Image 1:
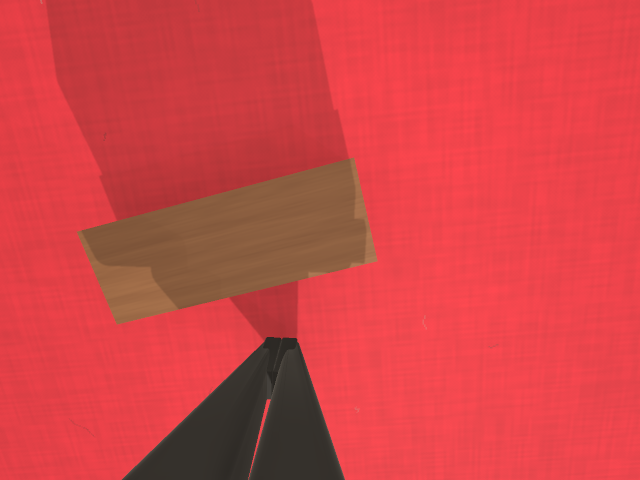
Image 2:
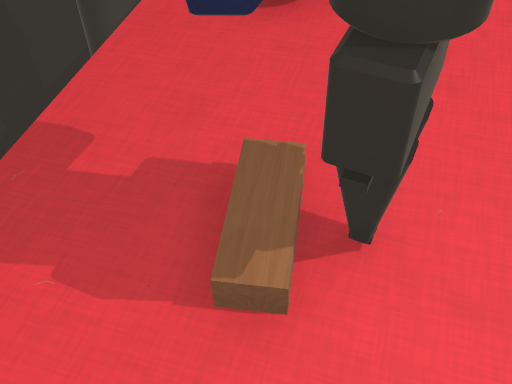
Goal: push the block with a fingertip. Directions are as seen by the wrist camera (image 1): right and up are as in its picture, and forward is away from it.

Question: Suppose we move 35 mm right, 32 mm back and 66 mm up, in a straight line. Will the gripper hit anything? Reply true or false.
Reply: true

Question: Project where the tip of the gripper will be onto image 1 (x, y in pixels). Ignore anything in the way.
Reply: [357, 218]

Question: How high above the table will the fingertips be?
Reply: 24 mm

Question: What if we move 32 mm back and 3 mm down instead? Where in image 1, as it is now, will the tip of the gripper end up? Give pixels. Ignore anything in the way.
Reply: [270, 388]
